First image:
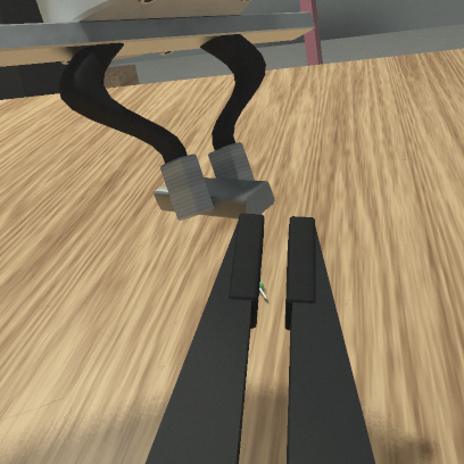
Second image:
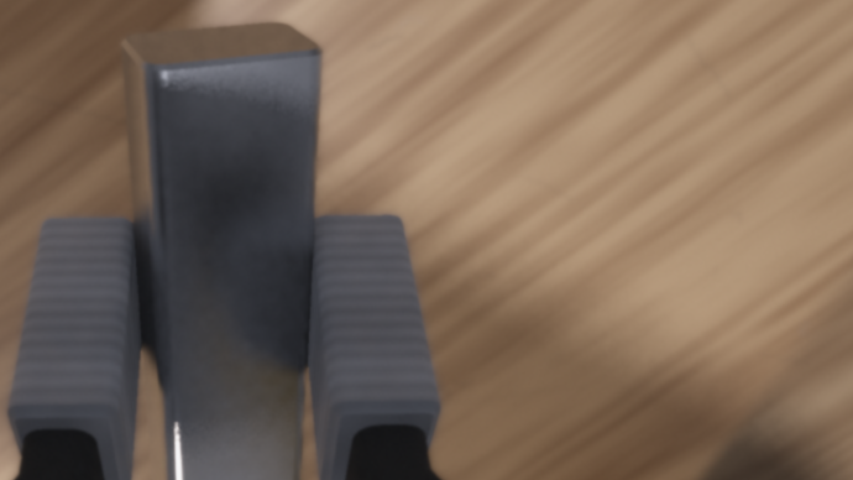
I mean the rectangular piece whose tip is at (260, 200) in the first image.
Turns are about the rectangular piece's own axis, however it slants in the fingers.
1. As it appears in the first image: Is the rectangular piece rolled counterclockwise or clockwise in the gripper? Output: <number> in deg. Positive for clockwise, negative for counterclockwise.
-17
